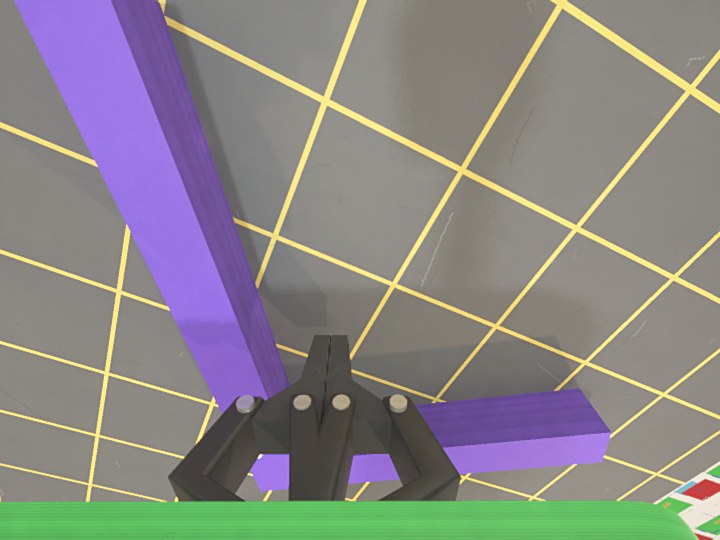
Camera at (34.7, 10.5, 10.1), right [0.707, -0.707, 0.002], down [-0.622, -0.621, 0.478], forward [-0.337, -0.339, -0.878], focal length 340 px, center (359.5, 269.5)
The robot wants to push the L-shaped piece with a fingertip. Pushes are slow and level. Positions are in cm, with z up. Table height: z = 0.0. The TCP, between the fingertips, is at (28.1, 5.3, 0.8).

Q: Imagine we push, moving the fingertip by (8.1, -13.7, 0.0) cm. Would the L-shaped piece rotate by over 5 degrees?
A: No.
